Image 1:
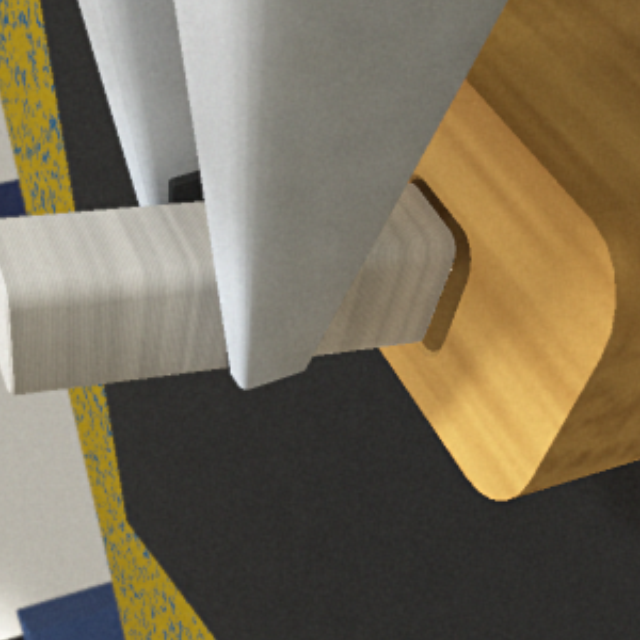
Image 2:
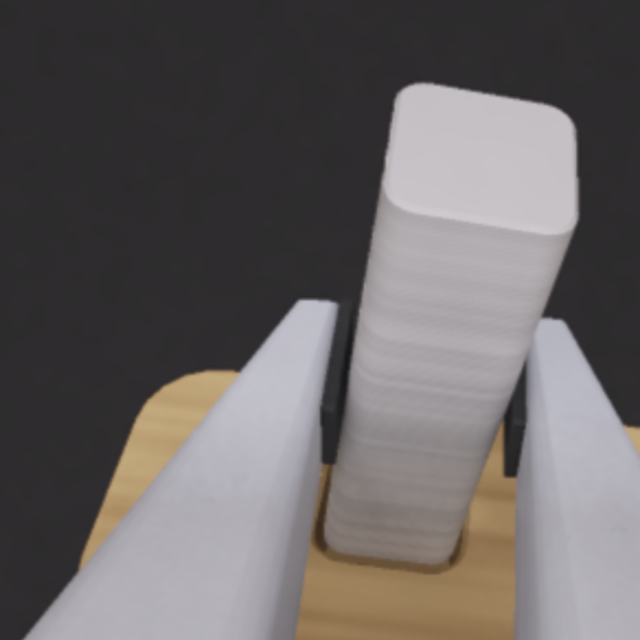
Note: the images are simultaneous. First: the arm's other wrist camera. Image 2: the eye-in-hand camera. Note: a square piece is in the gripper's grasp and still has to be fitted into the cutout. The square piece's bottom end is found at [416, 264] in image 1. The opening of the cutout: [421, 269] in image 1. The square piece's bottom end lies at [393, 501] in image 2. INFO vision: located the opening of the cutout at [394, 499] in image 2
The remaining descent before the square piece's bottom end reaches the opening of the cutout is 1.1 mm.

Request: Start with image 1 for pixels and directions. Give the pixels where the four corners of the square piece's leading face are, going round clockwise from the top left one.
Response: [410, 174], [463, 243], [421, 350], [376, 282]
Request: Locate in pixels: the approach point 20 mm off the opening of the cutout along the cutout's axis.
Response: [277, 304]
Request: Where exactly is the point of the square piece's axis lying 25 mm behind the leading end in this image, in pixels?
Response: [230, 285]
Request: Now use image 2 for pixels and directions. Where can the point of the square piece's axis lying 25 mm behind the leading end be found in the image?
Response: [427, 371]
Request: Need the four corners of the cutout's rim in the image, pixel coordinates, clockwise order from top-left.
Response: [335, 432], [471, 451], [459, 573], [308, 553]
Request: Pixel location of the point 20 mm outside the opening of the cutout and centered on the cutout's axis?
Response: [408, 386]
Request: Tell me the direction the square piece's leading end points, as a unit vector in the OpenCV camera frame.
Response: [-0.20, 0.65, 0.74]
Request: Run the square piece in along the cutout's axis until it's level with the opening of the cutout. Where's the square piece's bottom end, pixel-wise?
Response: [392, 506]
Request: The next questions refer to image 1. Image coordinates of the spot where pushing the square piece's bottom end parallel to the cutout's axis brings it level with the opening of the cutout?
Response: [423, 263]
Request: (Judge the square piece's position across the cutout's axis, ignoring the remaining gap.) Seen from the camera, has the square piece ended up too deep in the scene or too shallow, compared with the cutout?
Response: Too shallow
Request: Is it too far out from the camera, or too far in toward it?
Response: Too far in toward the camera, 0.7 mm.
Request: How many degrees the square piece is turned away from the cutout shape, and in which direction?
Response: 3° counterclockwise
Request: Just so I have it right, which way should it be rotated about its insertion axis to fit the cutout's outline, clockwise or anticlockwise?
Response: Clockwise
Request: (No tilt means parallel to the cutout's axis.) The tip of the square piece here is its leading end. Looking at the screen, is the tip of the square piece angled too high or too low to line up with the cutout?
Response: Too low
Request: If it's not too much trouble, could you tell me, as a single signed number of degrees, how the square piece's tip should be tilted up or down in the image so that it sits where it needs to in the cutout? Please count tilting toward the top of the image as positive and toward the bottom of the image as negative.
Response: +6°
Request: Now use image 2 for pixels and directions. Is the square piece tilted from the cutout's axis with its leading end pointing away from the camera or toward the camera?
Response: away
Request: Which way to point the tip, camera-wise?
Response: Toward the camera.
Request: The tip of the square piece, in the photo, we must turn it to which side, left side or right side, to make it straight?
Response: right
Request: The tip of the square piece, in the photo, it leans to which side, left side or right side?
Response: left
